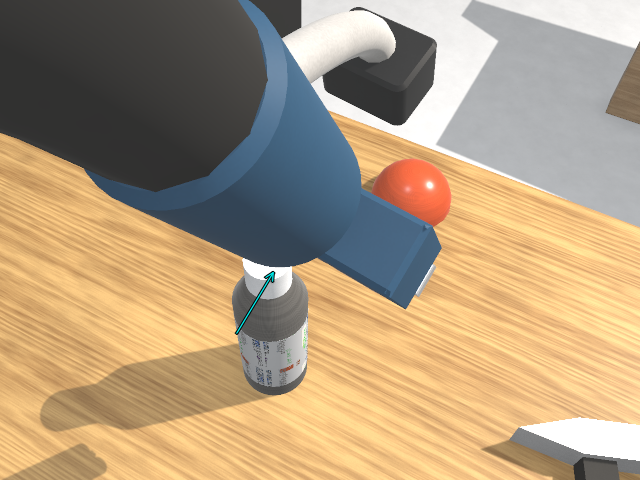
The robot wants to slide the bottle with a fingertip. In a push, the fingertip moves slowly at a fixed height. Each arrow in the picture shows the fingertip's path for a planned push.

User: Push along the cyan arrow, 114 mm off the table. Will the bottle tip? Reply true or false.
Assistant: true
